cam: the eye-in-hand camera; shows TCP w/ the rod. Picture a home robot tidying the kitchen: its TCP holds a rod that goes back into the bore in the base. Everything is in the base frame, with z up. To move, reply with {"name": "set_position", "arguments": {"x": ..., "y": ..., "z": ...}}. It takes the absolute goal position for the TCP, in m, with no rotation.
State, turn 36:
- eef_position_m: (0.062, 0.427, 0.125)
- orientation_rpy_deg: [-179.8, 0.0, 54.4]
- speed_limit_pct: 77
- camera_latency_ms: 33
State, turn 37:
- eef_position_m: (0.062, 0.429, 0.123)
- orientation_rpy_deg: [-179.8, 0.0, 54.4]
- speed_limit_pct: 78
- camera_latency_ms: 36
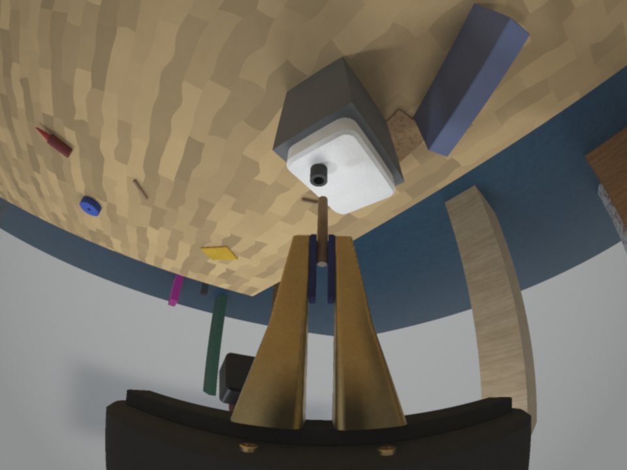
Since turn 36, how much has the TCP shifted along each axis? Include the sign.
(0.000, 0.002, -0.002)
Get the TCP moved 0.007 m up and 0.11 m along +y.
{"name": "set_position", "arguments": {"x": 0.062, "y": 0.539, "z": 0.130}}
